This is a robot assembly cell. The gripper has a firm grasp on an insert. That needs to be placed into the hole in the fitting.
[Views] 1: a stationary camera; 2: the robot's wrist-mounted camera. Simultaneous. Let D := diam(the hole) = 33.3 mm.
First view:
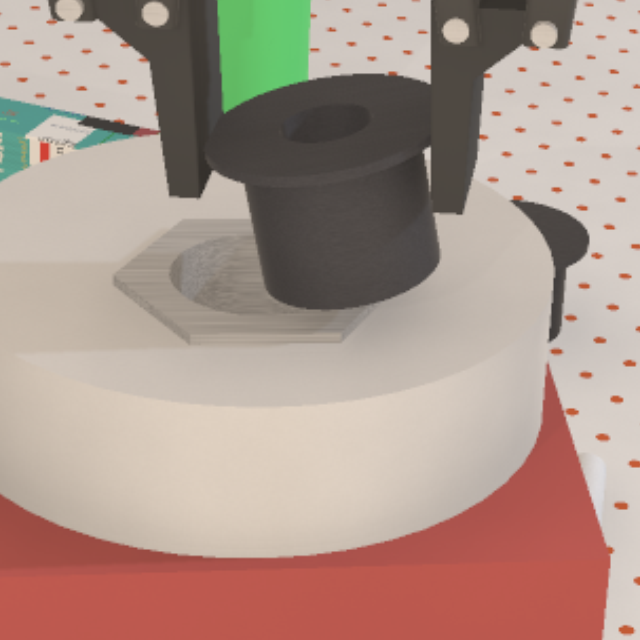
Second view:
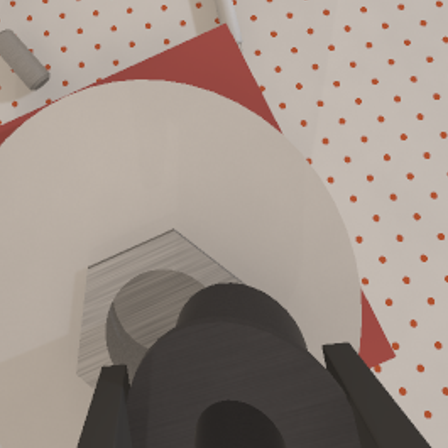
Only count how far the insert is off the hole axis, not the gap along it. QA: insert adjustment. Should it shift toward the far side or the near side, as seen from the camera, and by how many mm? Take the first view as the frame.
Far side, 6.3 mm

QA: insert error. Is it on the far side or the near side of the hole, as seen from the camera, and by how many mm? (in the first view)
Near side, 6.3 mm

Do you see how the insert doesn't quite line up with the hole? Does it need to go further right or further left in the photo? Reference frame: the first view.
It needs to go further left.

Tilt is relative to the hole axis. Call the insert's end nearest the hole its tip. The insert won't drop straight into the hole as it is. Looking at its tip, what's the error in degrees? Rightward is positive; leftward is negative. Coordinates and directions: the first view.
+12°

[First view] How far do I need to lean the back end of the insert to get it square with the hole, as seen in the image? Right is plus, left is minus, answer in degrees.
12°
